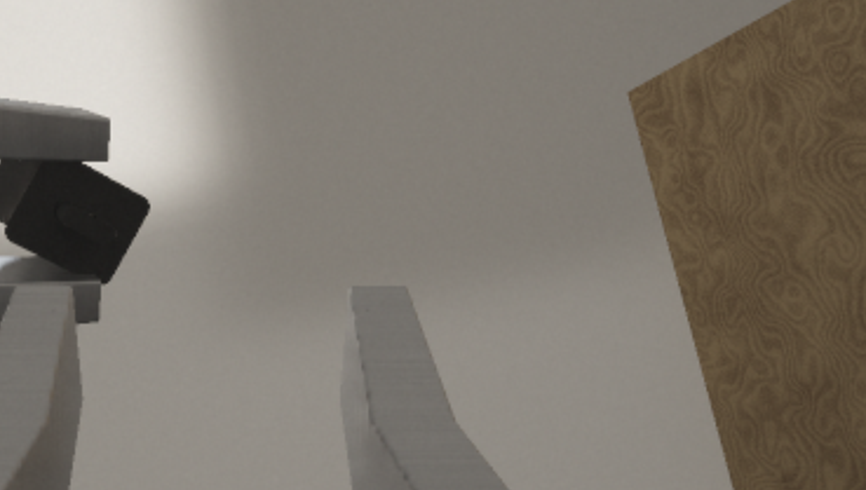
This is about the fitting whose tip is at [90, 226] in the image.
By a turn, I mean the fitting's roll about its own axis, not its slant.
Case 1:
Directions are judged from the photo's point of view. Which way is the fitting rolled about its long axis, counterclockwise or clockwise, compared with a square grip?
Clockwise
